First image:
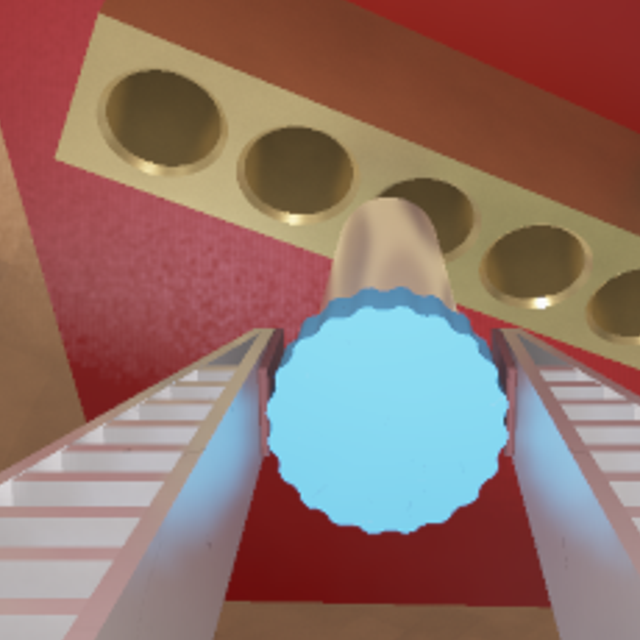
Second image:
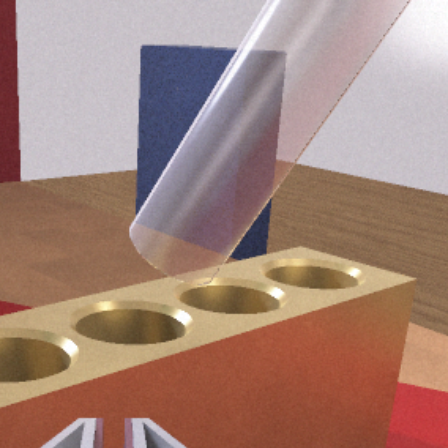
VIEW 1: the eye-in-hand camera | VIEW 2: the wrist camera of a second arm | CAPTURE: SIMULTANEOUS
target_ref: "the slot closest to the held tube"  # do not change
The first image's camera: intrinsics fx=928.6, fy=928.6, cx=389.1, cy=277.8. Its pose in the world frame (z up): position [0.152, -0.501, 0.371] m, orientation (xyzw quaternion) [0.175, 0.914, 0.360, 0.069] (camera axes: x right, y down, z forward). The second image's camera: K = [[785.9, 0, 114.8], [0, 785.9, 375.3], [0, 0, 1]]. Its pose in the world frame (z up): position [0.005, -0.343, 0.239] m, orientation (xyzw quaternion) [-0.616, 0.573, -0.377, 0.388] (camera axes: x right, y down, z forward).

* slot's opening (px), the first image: (422, 224)
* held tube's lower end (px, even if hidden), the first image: (388, 245)
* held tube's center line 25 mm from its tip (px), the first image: (388, 264)
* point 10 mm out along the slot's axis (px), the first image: (423, 246)
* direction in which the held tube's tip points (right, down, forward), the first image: [0.00, -0.22, 0.97]
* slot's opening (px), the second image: (130, 320)
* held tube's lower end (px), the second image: (170, 255)
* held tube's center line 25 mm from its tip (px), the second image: (220, 179)
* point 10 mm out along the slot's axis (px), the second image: (132, 285)
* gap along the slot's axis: 17 mm
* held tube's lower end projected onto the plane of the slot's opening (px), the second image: (167, 314)
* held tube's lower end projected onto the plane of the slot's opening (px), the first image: (388, 206)
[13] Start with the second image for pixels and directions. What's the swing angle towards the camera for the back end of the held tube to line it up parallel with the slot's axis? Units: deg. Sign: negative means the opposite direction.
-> -12
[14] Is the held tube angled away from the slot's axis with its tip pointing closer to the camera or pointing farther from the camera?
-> farther
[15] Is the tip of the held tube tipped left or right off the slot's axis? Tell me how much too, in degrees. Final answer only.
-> 28° left
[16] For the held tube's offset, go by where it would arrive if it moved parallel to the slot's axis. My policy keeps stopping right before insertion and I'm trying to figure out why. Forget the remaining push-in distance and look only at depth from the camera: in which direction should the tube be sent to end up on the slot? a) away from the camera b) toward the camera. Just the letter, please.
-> b
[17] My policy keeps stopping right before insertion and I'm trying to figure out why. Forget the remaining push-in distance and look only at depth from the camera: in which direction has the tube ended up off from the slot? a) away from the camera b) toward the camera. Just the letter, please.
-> a
